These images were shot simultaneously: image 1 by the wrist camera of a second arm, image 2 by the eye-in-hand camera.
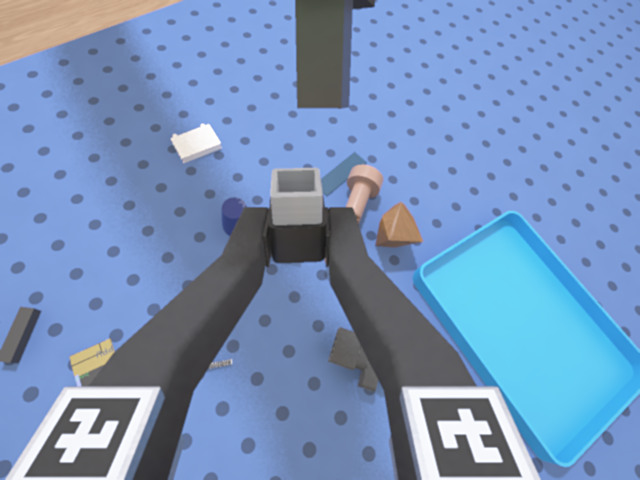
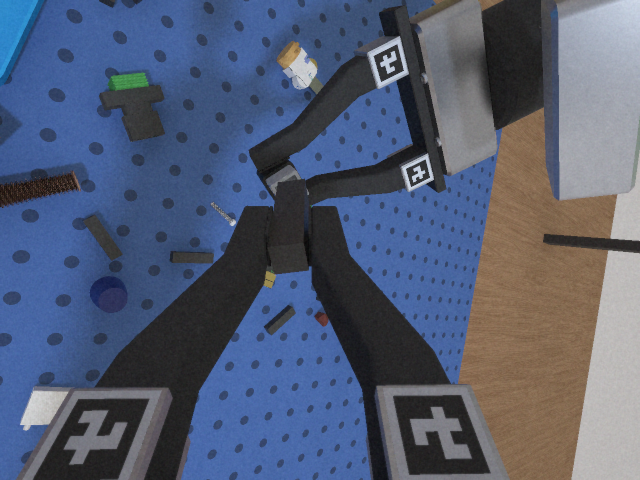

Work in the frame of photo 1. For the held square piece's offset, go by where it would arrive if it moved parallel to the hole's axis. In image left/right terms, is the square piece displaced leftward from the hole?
No
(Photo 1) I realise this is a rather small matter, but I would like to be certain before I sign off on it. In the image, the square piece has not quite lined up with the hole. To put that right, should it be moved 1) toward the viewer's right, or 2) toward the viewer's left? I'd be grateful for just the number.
2
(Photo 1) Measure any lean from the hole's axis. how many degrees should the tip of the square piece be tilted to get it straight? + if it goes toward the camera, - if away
-20.7°
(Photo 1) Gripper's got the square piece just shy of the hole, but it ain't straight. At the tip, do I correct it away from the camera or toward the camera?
Away
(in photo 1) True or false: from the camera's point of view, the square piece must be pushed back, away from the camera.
False
